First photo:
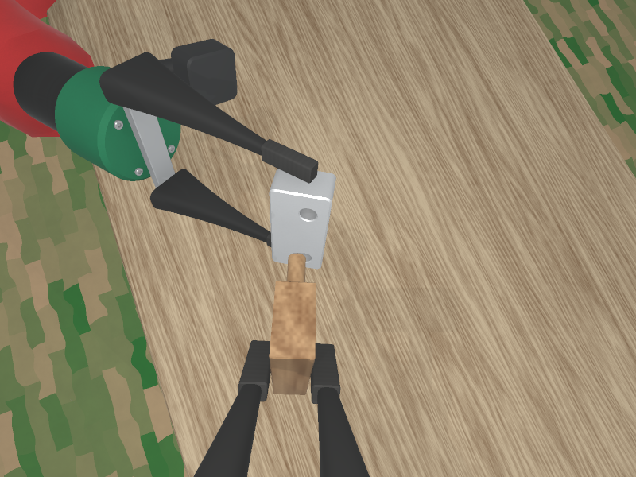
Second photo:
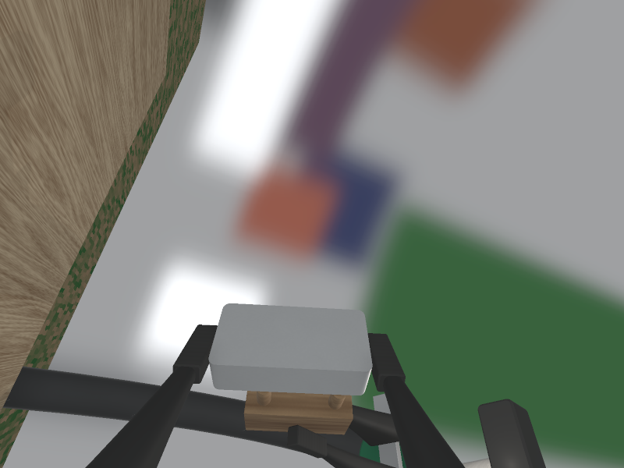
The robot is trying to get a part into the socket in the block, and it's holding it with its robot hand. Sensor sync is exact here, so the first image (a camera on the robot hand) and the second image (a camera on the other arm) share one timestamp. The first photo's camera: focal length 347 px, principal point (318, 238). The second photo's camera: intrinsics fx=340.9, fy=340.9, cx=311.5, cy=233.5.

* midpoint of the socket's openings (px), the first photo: (305, 238)
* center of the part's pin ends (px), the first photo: (295, 278)
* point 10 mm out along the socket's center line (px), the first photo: (302, 254)
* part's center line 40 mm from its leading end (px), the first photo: (291, 372)
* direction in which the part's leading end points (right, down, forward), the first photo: [0.01, -0.82, 0.58]
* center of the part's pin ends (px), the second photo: (302, 388)
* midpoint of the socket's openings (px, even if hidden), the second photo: (288, 351)
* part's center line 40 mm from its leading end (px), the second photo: (296, 416)
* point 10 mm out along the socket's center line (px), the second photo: (287, 365)
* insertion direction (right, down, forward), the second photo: [0.07, -0.81, -0.59]
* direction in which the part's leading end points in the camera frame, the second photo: [0.10, -0.71, -0.70]
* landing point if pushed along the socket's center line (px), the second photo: (305, 352)
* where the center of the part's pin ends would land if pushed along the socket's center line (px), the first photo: (306, 229)
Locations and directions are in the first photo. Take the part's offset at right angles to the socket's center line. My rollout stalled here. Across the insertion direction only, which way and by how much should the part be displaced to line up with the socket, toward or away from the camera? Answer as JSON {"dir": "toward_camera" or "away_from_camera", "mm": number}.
{"dir": "away_from_camera", "mm": 7}
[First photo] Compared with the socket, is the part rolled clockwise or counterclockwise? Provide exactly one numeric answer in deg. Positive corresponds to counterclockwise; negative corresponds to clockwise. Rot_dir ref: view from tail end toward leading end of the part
-0.1
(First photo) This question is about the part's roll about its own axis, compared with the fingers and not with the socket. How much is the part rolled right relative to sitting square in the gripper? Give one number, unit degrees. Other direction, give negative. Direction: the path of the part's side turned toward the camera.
0.0
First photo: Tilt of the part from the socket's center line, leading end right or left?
left
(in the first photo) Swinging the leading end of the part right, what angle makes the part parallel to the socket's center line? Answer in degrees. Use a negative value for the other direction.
8.4
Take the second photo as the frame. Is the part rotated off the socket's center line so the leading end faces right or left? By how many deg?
right, 2.0°
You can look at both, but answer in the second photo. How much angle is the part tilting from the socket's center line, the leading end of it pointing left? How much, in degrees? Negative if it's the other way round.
-2.0
